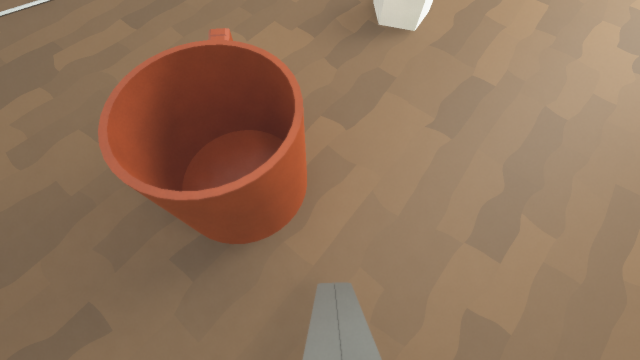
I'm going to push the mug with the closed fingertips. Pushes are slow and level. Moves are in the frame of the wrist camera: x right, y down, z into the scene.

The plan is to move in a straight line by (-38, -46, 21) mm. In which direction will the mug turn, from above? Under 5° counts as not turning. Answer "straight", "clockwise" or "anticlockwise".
straight
